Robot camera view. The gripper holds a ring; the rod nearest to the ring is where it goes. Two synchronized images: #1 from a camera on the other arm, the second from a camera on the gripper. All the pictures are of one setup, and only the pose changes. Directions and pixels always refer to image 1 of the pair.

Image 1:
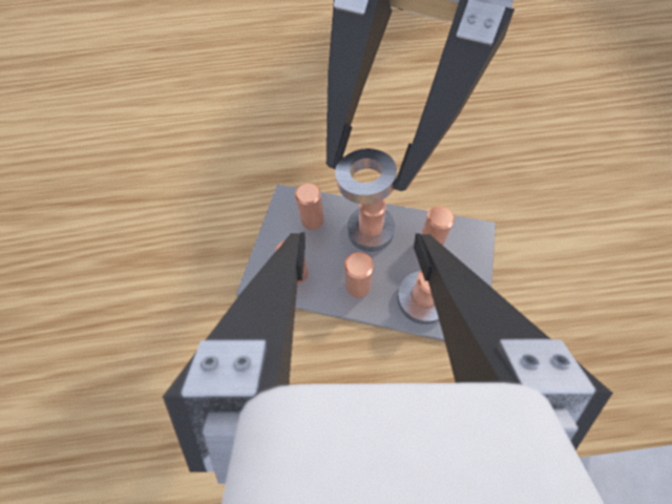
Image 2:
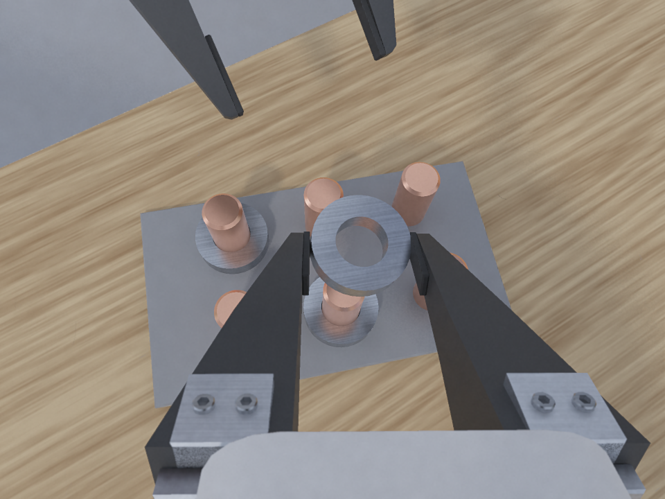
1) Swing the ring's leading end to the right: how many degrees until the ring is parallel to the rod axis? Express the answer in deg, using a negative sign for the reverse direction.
-5
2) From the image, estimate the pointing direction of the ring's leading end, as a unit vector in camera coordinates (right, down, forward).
[0.11, 0.51, 0.85]

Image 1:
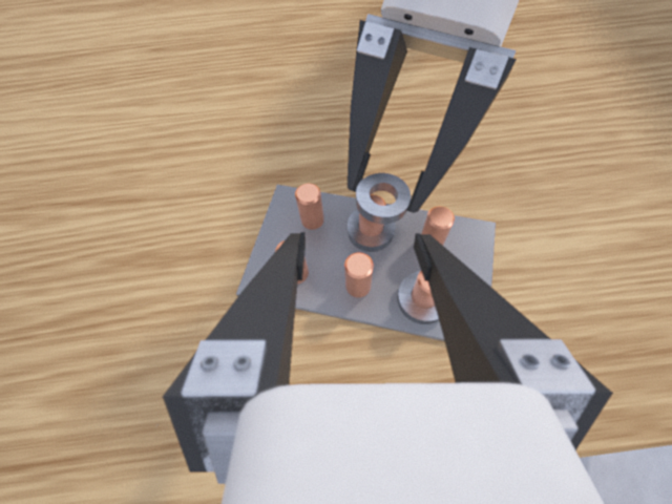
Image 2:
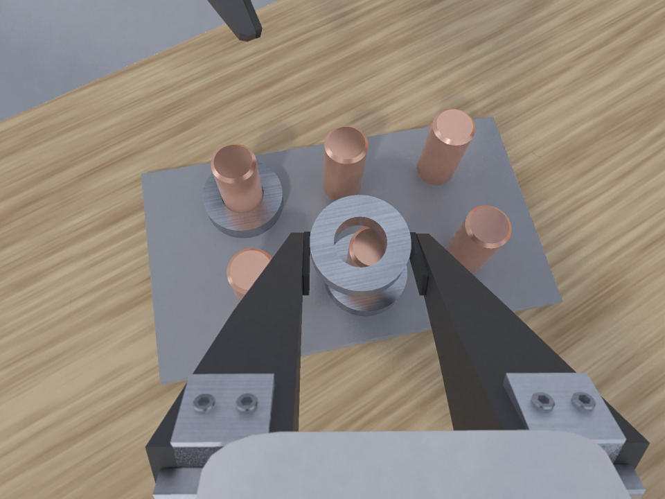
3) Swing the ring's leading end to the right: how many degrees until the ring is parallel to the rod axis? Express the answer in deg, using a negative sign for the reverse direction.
2
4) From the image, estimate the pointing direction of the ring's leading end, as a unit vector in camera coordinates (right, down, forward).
[-0.01, 0.49, 0.87]

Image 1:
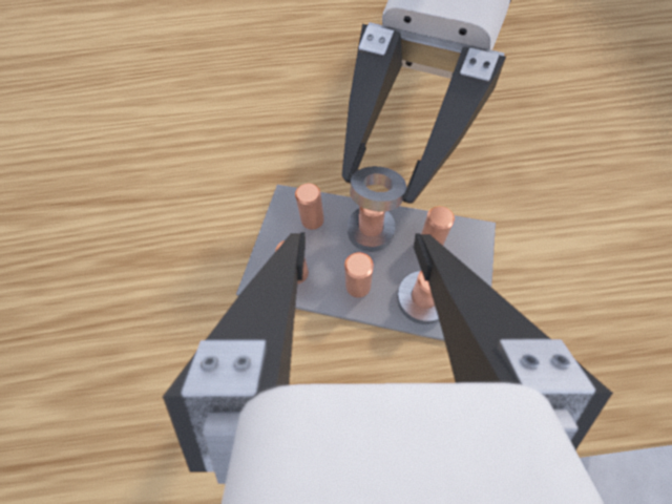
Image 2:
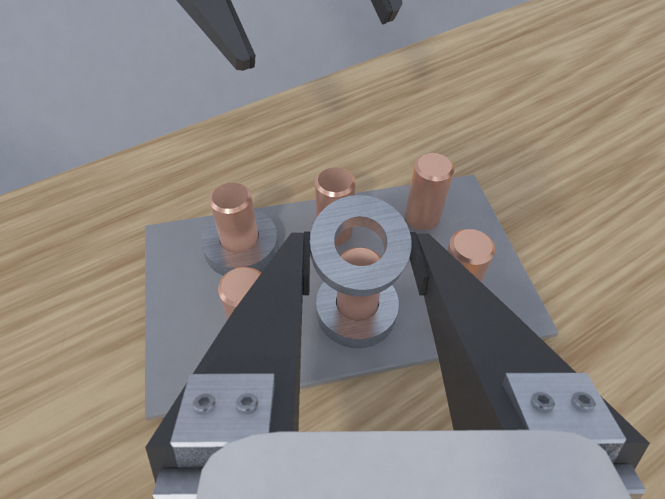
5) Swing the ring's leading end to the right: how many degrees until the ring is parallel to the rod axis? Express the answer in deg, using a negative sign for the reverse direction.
4
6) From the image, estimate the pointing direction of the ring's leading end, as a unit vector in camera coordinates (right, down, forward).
[-0.07, 0.67, 0.74]

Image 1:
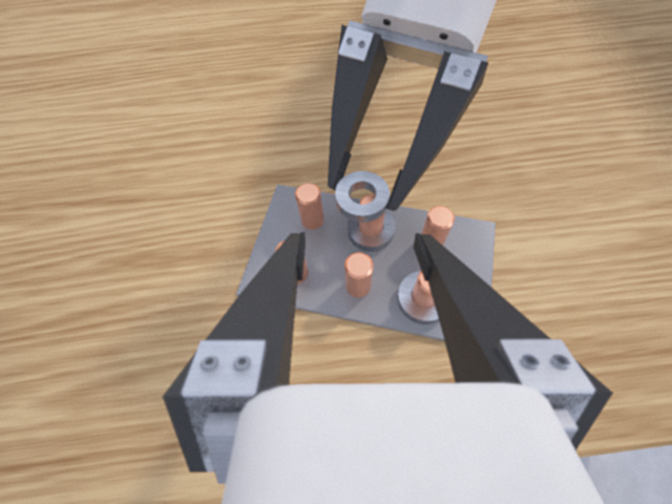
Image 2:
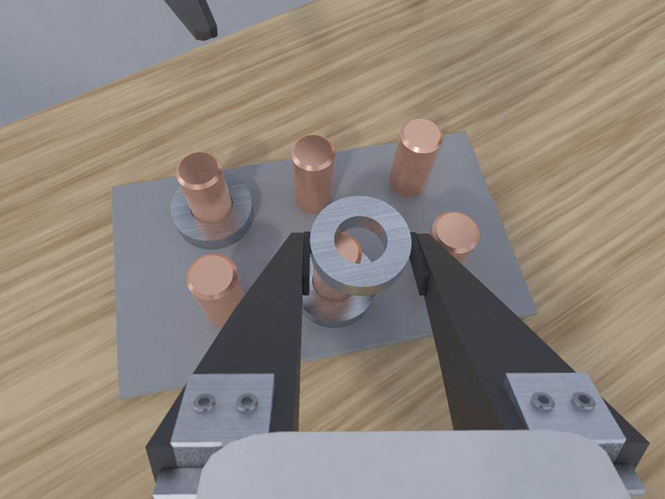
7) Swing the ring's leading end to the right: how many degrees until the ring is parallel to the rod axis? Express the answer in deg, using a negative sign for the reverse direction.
0
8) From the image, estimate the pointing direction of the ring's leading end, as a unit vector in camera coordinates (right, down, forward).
[0.03, 0.46, 0.89]

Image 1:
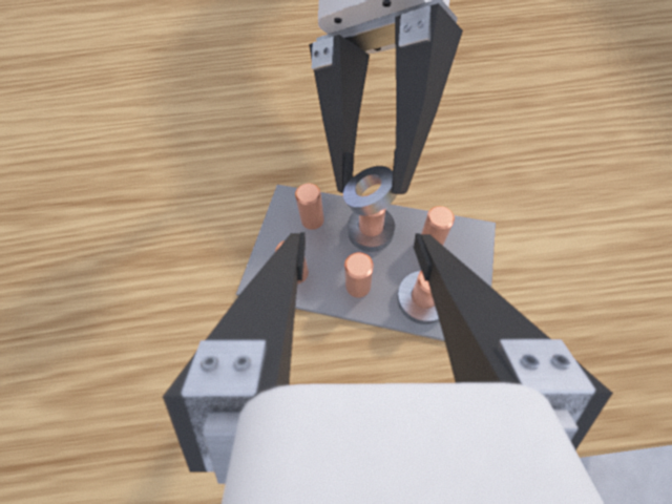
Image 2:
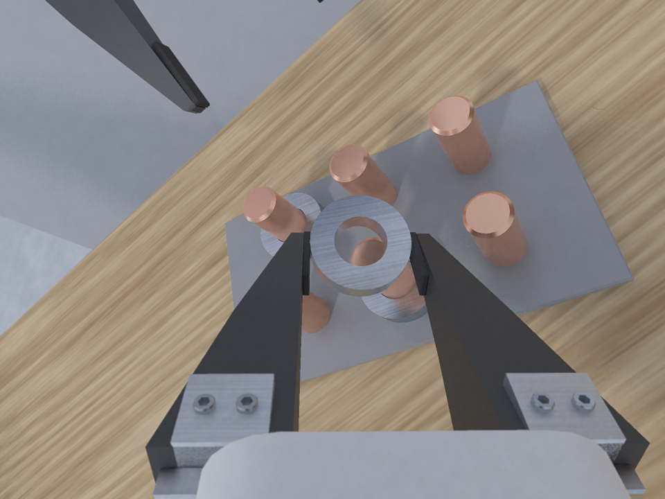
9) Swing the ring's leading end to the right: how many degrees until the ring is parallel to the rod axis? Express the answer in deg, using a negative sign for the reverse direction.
-27
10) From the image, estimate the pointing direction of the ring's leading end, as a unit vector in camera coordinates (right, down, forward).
[0.46, 0.58, 0.67]
